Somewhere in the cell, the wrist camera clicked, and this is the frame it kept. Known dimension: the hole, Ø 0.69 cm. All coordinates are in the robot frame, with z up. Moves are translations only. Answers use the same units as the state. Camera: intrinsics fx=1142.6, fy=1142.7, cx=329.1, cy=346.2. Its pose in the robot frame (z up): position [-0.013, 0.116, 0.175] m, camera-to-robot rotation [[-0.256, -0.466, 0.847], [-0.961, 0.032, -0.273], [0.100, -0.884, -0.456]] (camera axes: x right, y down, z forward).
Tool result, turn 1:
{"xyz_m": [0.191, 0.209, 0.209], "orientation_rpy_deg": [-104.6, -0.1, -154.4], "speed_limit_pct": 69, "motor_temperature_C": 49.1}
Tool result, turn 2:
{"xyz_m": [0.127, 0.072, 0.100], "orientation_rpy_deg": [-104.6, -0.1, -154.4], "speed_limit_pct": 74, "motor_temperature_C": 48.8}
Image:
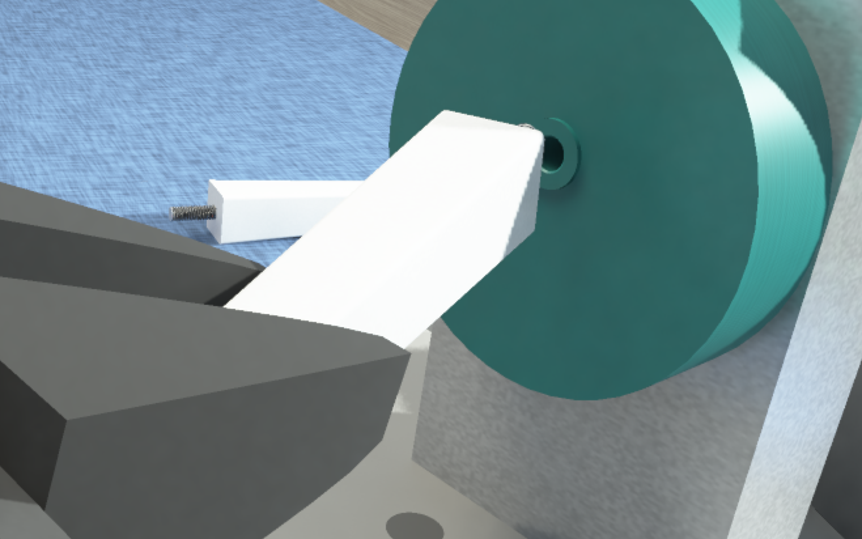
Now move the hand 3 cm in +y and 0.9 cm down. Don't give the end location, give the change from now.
[0.000, 0.030, -0.009]
